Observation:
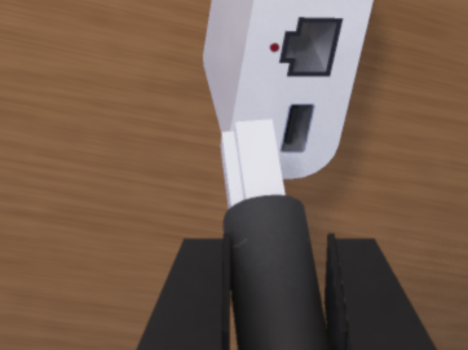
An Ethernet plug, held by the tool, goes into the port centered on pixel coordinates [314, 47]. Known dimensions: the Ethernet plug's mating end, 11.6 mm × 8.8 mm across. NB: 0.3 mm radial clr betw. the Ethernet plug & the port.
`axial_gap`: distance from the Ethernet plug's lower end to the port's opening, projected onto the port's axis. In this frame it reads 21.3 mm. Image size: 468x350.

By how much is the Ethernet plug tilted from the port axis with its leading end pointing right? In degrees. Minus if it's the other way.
9.0

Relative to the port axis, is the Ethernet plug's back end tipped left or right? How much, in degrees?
left, 9.0°

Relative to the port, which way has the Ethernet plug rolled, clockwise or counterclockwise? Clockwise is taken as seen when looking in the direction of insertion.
counterclockwise

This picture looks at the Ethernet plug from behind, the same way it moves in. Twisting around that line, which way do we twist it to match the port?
Clockwise.

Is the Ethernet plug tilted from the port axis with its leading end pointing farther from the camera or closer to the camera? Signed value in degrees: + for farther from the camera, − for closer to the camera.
-18.8

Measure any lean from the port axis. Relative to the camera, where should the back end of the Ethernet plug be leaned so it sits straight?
Toward the camera

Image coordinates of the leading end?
(251, 135)

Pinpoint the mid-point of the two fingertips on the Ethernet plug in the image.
(277, 268)

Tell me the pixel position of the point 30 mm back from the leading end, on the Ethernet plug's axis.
(276, 303)

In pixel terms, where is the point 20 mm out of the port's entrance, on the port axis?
(342, 109)

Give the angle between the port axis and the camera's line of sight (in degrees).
38.6°

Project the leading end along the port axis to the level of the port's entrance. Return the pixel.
(229, 66)

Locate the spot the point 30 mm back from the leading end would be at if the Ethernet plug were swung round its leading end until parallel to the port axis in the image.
(290, 264)
